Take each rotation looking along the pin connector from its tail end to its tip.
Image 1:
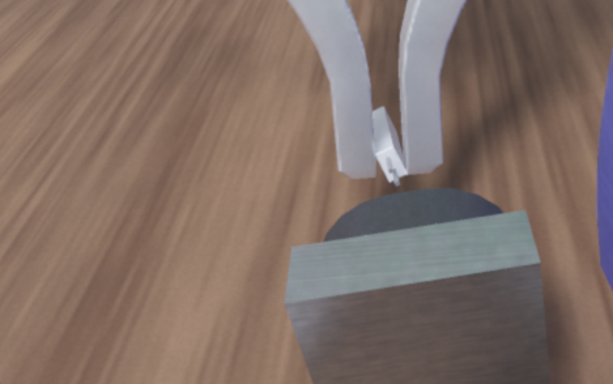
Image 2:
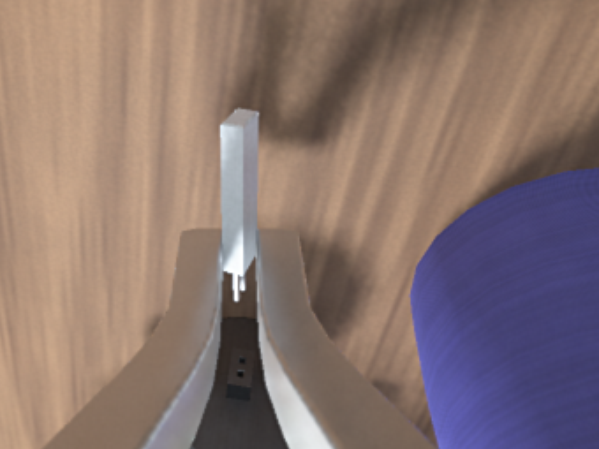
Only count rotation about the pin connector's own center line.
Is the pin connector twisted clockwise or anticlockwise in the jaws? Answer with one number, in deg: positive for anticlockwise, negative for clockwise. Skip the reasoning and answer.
-22
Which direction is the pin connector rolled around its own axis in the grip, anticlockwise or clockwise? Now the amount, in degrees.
Clockwise, 22 degrees
